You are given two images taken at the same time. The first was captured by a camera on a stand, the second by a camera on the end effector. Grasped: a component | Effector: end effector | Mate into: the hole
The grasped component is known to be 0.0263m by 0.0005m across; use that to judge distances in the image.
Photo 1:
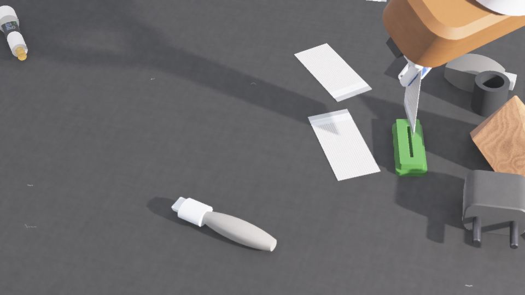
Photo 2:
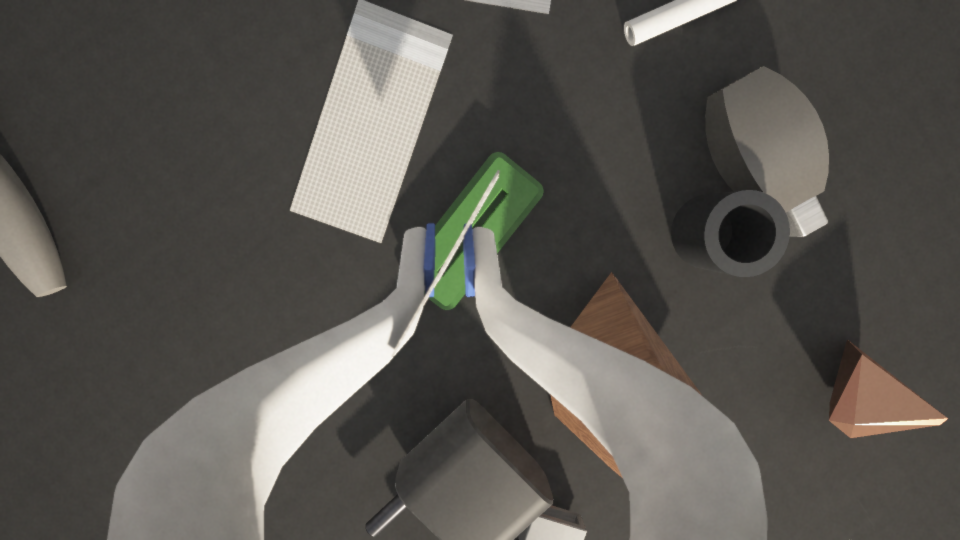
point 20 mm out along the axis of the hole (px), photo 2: (473,235)
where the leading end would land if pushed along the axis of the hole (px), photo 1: (406,139)
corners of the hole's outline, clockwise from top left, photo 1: (406,125), (409,125), (413,156), (410,156)
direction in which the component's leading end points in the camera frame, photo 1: [0.05, 0.67, 0.74]
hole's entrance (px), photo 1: (410,140)
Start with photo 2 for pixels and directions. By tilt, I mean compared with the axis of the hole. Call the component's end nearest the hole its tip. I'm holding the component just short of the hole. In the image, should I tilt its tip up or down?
Down
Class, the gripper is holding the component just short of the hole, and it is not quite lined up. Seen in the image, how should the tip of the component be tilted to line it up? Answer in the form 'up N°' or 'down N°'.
down 4°
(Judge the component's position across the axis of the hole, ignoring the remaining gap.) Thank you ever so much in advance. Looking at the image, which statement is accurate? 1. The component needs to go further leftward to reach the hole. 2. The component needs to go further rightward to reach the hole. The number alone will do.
2
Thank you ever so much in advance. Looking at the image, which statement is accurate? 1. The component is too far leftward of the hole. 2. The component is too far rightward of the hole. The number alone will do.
1
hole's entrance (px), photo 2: (472,232)
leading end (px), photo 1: (408,120)
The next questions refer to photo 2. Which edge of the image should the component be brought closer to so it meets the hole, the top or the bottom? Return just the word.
bottom
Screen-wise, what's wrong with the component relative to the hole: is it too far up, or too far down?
It's too far up on the screen.
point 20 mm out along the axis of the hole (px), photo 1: (412,115)
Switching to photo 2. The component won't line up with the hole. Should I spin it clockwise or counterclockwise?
Spin it 8° clockwise.
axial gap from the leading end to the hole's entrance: 15.4 mm
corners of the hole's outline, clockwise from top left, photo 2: (502,189), (507,193), (442,275), (437,271)
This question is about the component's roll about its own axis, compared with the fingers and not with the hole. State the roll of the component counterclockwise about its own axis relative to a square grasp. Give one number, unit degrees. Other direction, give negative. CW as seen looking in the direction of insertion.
-30
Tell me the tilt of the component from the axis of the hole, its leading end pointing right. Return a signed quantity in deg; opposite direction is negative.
+3
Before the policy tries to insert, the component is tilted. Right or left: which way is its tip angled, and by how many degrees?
Right, 3 degrees
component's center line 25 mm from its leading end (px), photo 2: (462,237)
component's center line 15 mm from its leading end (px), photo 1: (410,102)
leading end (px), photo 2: (469,226)
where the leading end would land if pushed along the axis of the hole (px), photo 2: (468,225)
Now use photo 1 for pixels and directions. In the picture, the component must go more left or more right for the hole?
More right
